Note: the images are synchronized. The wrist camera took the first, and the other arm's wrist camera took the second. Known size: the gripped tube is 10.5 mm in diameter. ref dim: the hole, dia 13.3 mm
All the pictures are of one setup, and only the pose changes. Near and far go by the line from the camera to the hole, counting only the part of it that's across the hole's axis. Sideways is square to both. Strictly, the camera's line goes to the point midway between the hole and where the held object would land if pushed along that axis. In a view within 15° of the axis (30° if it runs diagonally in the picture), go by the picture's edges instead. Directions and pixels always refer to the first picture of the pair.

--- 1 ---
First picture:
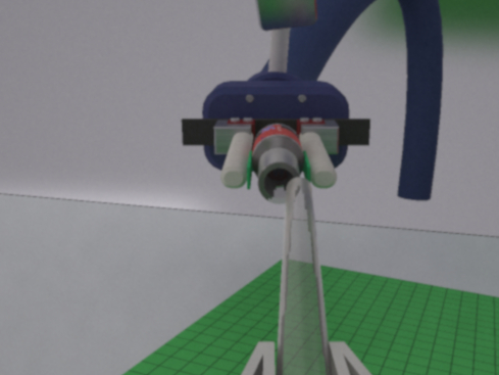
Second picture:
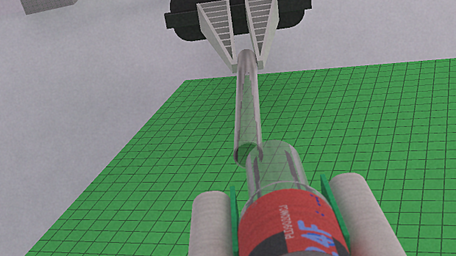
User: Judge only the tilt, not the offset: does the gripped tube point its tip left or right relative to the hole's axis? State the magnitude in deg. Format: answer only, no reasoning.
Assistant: Right, 2°
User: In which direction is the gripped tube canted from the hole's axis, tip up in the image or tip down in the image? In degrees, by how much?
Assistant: 0°
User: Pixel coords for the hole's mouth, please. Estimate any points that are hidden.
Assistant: (279, 183)
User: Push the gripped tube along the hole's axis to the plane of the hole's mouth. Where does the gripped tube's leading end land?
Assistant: (297, 182)
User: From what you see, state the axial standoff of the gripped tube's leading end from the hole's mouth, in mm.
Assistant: 10.8 mm

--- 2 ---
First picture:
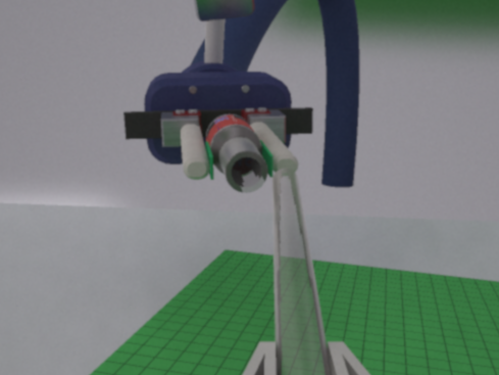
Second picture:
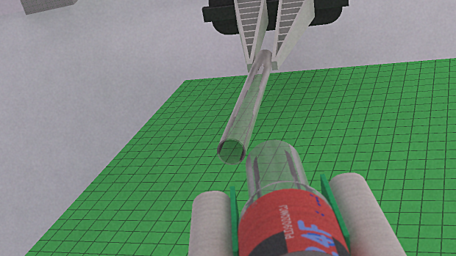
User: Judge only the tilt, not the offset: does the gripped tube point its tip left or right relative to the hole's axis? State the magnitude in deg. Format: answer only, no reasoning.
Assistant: Right, 8°
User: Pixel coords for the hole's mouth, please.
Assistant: (246, 172)
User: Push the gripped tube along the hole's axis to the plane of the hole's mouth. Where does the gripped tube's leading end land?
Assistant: (278, 170)
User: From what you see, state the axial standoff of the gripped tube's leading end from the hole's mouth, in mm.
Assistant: 16.8 mm

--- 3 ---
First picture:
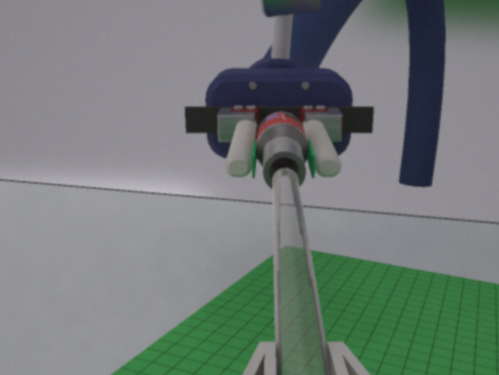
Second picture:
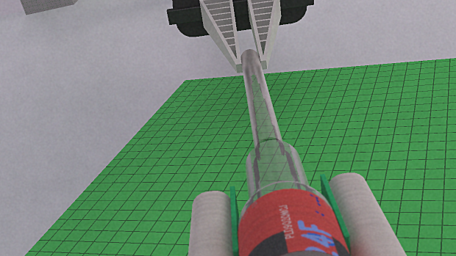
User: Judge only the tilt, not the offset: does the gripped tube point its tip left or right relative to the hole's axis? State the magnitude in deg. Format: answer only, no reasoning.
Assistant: 0°
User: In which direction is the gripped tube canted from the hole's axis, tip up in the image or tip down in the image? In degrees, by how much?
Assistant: 0°
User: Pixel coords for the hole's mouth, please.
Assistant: (284, 172)
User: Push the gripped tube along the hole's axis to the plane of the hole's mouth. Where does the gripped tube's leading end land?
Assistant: (284, 172)
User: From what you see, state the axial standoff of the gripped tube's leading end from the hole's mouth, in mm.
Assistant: 12.8 mm

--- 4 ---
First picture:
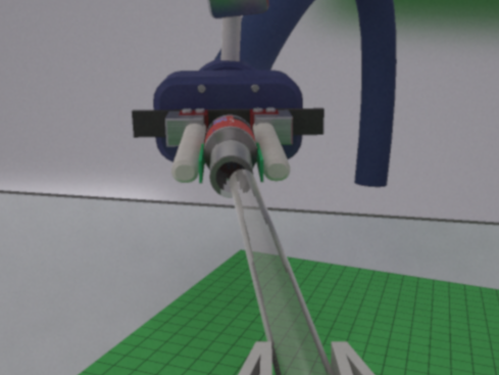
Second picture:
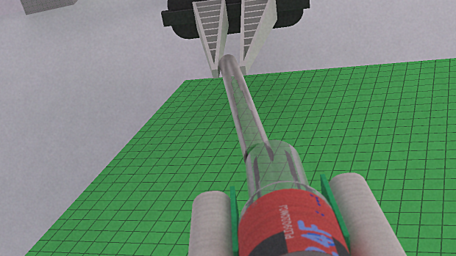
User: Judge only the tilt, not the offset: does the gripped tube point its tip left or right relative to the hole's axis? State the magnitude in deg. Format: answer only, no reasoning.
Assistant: Left, 3°
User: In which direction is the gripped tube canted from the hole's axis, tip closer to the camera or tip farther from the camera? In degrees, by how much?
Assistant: 0°
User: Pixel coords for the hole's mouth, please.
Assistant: (231, 177)
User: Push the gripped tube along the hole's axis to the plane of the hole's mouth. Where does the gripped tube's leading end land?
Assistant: (241, 176)
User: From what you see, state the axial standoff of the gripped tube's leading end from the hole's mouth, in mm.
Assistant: 8.0 mm
